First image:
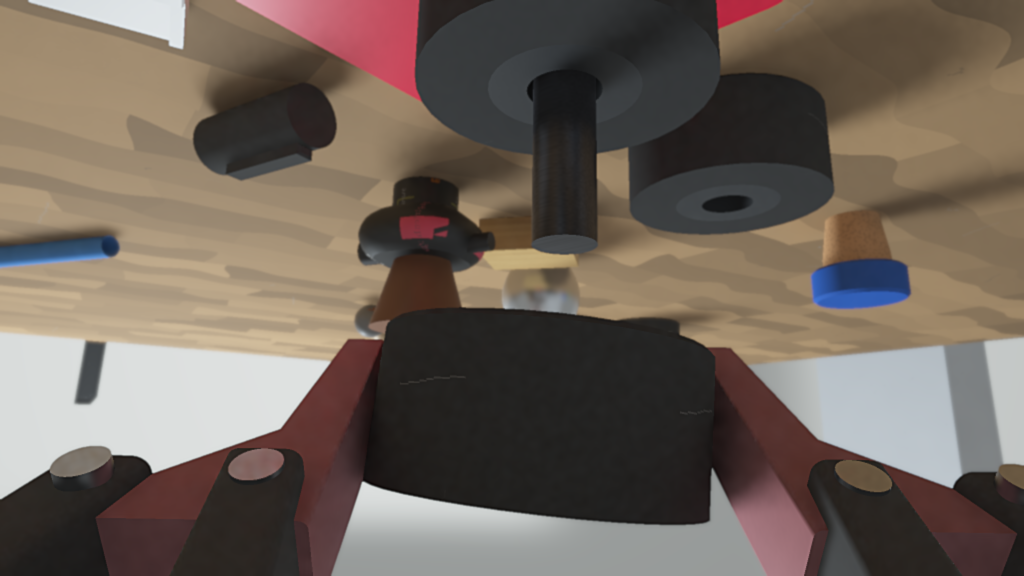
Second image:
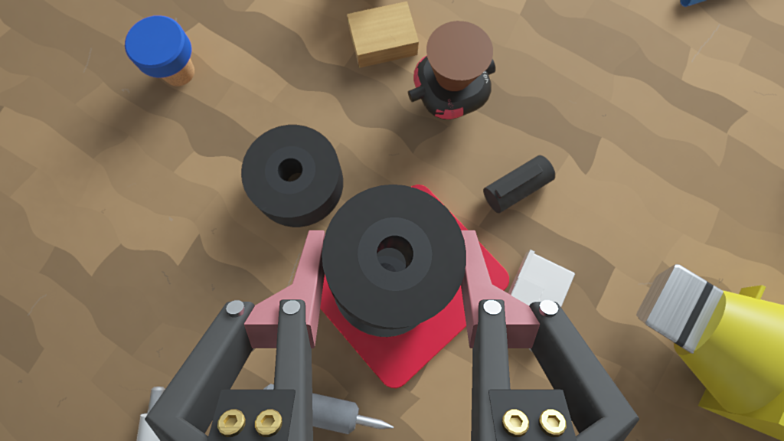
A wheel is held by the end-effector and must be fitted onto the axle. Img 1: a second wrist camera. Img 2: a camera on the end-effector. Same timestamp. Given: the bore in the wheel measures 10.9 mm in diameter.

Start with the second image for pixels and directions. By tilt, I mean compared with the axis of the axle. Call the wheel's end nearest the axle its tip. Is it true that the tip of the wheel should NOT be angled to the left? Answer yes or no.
yes
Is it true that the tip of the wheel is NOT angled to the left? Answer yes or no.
no
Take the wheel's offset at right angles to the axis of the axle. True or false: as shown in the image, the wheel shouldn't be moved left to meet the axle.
False
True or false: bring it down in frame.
True
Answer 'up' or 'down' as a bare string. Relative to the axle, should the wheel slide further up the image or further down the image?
down
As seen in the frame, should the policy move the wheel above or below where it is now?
Below
